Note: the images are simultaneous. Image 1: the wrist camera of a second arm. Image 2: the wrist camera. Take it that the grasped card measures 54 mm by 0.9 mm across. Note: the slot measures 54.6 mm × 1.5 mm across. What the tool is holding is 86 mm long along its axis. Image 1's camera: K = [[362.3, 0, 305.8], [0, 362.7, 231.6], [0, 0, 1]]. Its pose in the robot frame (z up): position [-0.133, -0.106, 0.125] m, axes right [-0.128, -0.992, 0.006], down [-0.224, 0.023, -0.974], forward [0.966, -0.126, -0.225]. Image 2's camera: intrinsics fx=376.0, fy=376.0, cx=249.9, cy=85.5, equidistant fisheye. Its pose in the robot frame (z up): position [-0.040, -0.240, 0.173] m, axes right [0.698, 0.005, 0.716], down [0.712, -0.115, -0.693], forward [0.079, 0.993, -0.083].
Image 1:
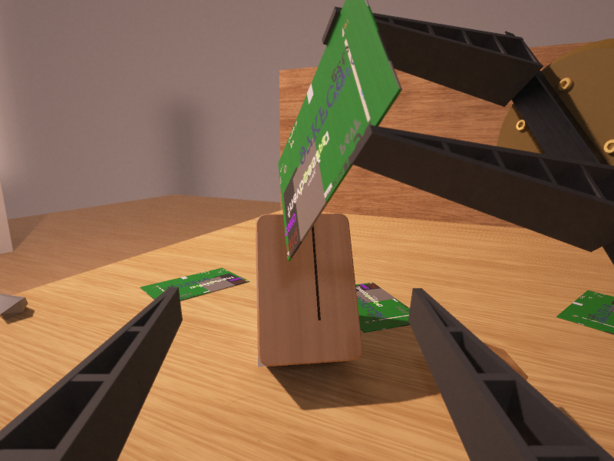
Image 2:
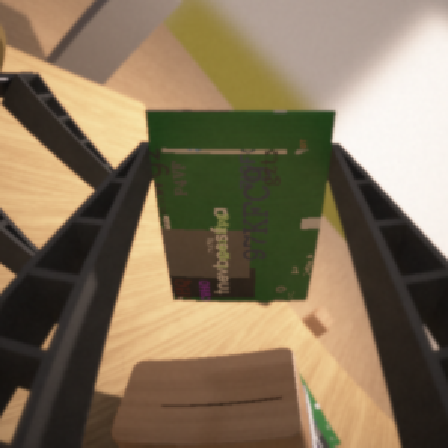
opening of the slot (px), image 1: (315, 270)
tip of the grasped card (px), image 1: (283, 208)
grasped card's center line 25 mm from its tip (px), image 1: (301, 172)
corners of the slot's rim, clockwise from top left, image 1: (311, 225), (314, 225), (320, 318), (318, 318)
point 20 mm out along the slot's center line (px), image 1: (321, 261)
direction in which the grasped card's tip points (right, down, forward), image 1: [-0.34, 0.52, 0.78]
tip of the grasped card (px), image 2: (240, 301)
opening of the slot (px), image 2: (219, 404)
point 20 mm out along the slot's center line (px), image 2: (206, 378)
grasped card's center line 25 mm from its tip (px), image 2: (240, 262)
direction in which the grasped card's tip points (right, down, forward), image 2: [-0.02, 0.93, 0.36]
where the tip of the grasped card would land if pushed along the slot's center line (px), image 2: (262, 368)
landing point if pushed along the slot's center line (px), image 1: (279, 238)
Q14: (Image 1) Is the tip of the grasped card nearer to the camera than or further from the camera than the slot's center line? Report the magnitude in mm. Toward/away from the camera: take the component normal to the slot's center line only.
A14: further, 10.7 mm
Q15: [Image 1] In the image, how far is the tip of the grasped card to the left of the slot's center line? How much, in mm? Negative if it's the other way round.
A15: 25.4
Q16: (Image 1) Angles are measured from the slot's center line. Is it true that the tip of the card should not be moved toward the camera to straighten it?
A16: Yes
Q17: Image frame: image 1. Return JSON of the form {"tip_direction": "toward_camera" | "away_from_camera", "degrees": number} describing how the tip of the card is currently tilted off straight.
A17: {"tip_direction": "toward_camera", "degrees": 18}
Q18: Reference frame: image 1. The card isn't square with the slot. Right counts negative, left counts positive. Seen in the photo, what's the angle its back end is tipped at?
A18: -9°
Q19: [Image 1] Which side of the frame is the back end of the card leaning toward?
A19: Right
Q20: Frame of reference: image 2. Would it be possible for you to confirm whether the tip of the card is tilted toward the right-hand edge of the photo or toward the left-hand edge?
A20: It is tilted toward the left-hand edge.
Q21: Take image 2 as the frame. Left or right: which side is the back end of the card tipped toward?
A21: Right
